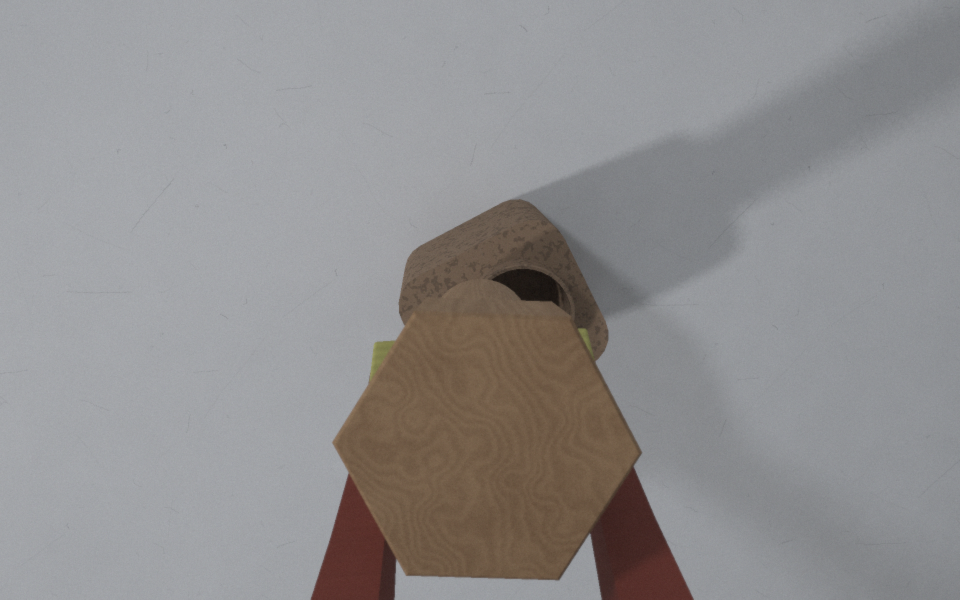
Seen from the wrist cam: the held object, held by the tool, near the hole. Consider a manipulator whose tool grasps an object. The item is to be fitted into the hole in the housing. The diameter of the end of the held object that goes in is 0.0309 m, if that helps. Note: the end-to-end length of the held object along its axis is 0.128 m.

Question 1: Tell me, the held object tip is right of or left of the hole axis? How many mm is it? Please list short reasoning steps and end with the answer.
Tip at x=480, y=328, hole at x=521, y=317
Gap along the axis ≈ 8.9 mm
Pushed straight in, it lands at x=478, y=319
Its miss has a component of 42.3 px left
Scale that way ≈ 3.1 px/mm
Offset = 42.3 / 3.1 = 13.6 mm
Final answer: Left, 13.6 mm

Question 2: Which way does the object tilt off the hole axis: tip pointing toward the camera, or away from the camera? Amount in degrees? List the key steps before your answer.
If it were straight, the object would be seen about 18° from end-on
It's seen about 7° from end-on
Its tail end leans 18 - 7 = 11° toward the camera, so its tip points away from the camera
Final answer: Away, 11°
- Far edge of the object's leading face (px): x=492, y=369
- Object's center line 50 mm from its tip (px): x=481, y=353
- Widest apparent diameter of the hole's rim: 100 px
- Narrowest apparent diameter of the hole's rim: 94 px
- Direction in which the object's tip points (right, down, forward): [-0.01, -0.07, 1.00]
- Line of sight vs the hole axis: 18°
